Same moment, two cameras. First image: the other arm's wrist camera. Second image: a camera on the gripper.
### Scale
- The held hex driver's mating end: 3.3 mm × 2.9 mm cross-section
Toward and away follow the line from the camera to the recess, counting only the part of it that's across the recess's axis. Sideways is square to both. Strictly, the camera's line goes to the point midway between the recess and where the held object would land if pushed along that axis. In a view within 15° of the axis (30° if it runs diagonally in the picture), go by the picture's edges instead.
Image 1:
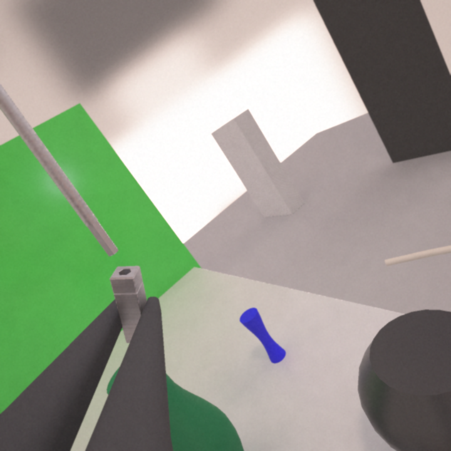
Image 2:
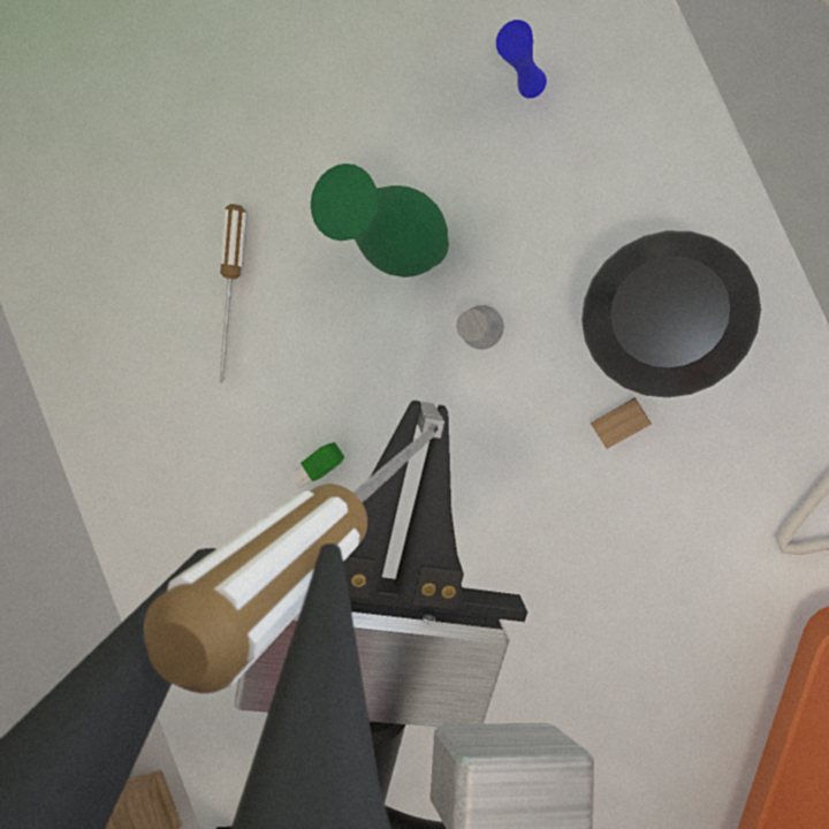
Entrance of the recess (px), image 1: (124,271)
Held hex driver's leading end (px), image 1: (113,253)
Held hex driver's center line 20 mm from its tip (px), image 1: (68,190)
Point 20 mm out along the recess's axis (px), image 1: (109,205)
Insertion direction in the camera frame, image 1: [0.07, 0.90, 0.42]
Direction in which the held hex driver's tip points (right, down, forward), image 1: [0.45, 0.82, 0.35]
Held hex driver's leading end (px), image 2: (430,433)
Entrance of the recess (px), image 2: (433,428)
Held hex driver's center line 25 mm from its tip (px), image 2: (410,451)
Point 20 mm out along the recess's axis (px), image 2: (442,448)
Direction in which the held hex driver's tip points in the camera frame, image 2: [0.27, -0.18, 0.95]
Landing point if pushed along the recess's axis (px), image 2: (428,427)
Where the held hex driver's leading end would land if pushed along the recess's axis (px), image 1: (118,271)
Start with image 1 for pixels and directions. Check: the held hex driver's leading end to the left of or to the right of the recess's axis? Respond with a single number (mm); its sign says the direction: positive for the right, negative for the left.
-2
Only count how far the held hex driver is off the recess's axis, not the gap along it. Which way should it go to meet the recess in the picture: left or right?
Right
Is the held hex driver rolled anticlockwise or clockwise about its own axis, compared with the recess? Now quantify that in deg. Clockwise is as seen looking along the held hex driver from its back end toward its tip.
Can't tell exactly from this view: somewhere between 8° clockwise and 22° anticlockwise. I'd look again from closer, or from another side.
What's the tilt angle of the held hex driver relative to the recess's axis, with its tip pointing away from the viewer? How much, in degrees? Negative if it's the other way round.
-11
